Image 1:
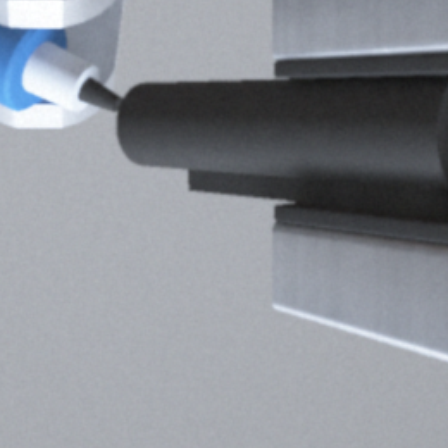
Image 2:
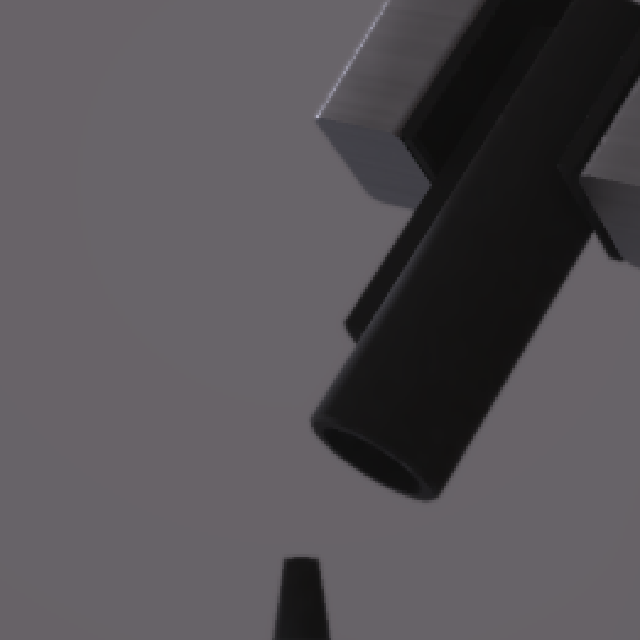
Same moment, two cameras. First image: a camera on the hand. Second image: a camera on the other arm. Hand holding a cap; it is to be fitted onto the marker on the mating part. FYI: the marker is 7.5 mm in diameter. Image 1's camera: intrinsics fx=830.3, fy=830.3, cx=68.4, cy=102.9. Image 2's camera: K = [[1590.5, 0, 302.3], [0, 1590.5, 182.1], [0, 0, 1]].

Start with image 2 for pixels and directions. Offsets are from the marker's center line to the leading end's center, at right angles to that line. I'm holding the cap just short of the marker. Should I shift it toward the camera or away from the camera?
I should shift it toward the camera.
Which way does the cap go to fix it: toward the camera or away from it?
Toward the camera, 5.4 mm.
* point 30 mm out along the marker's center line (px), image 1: [327, 206]
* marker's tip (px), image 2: [301, 559]
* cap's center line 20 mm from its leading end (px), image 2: [510, 231]
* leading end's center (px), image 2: [372, 461]
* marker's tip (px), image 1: [117, 104]
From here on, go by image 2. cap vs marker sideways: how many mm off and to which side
4.7 mm, right
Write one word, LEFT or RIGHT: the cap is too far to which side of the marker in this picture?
RIGHT
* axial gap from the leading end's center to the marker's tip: 7.2 mm
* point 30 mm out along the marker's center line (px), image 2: [301, 125]
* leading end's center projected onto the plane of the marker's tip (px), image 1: [96, 100]
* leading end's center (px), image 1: [144, 124]
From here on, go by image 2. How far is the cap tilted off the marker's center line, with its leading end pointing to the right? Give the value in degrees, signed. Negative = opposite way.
-32
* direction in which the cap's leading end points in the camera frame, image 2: [-0.52, 0.78, -0.35]
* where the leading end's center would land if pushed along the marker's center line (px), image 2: [373, 568]
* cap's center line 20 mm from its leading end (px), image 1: [281, 127]
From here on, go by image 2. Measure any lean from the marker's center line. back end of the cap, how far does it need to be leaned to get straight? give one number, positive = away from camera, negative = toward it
-5°
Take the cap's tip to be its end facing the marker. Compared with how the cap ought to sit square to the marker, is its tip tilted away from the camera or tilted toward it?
Toward it
